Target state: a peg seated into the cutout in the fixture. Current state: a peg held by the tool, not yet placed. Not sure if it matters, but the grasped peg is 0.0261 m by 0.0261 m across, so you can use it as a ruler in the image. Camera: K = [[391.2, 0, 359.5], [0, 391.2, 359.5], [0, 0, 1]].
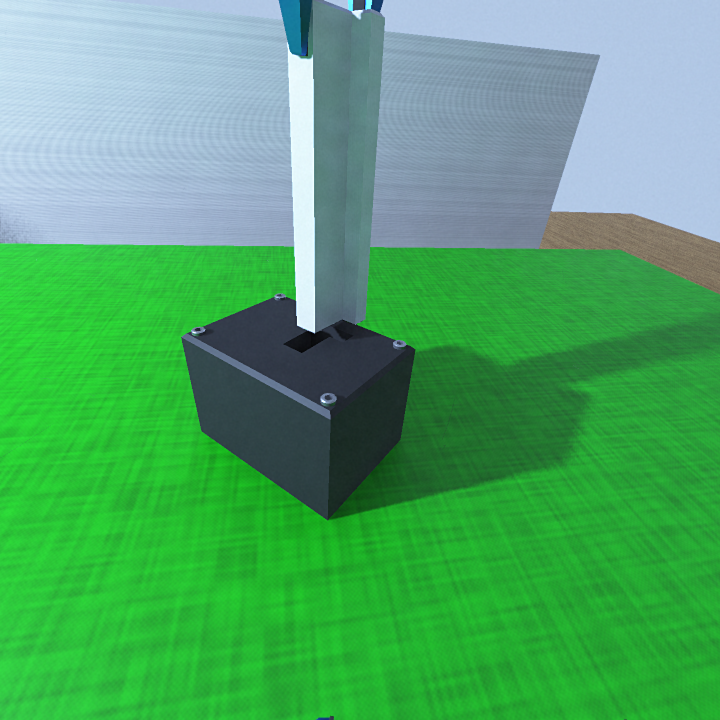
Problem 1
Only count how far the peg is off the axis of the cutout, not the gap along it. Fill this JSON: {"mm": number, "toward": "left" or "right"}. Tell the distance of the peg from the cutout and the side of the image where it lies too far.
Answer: {"mm": 5.8, "toward": "right"}

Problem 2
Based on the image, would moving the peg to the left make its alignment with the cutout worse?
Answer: No

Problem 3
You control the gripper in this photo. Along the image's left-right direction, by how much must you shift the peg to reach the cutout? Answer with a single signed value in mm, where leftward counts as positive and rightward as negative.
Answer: +5.8 mm

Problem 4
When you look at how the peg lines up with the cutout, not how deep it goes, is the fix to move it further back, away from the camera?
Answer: No

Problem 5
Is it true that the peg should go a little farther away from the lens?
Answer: No

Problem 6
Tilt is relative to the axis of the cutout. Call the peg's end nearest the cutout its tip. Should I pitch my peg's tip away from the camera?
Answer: Yes.

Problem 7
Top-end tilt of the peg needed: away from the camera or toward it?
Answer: The top end needs tilting 2° toward the camera.
